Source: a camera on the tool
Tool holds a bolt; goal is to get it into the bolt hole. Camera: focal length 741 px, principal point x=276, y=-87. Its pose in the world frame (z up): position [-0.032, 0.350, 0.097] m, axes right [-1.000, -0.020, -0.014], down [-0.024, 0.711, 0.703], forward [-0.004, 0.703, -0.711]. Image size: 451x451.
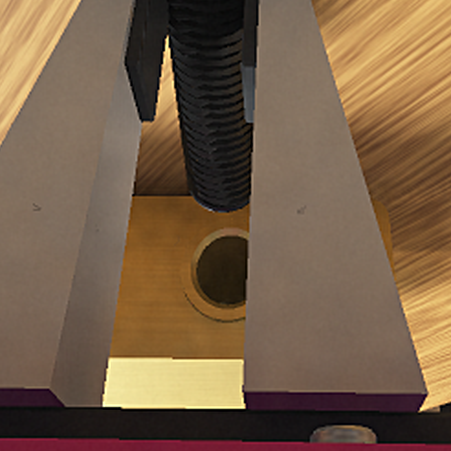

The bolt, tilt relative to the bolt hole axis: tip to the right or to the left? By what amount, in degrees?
Left, 2°
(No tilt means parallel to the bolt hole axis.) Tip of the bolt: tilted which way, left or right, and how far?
2° to the left
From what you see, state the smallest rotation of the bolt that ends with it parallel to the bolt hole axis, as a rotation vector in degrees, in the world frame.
[-6, 0, 0]
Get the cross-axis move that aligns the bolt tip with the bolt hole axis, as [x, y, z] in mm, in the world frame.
[2.0, 0.1, -1.1]
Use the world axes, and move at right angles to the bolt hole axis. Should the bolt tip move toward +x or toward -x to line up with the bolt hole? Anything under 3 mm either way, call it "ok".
ok
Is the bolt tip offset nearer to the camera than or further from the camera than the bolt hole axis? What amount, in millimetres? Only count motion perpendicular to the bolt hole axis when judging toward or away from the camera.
Nearer, 1.5 mm
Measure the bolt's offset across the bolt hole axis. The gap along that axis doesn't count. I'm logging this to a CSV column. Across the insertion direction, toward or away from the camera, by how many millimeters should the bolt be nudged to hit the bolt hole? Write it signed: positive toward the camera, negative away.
-1.5
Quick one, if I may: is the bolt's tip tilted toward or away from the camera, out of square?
Toward
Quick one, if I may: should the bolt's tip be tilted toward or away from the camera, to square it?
Away
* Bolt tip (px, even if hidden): x=225, y=179
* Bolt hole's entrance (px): x=229, y=266
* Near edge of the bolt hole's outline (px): x=234, y=302
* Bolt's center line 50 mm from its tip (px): x=212, y=11
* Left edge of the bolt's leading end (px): x=190, y=184
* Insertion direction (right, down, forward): [0.01, 0.71, 0.70]
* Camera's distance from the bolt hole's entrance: 21.3 cm
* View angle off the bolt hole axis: 20°
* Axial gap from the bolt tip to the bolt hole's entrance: 51.7 mm
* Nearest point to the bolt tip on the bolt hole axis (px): x=216, y=174
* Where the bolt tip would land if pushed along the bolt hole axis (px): x=237, y=271
